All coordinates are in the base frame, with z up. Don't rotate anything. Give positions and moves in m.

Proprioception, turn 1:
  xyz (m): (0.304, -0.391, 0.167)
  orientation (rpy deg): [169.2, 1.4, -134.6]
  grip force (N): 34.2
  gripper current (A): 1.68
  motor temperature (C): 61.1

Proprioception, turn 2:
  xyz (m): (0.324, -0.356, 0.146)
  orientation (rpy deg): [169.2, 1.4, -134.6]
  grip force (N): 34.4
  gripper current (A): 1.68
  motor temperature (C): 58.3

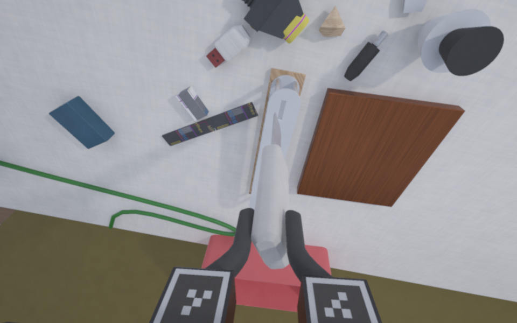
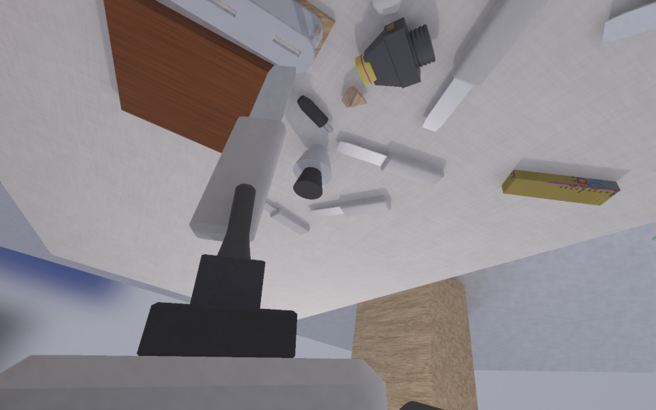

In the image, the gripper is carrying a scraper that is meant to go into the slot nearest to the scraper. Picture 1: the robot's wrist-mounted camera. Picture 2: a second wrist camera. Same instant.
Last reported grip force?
34.4 N
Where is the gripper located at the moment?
(0.324, -0.356, 0.146)
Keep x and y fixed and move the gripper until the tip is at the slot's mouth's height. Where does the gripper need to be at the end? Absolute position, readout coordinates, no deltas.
(0.324, -0.356, 0.123)
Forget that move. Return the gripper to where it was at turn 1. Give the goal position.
(0.304, -0.391, 0.167)
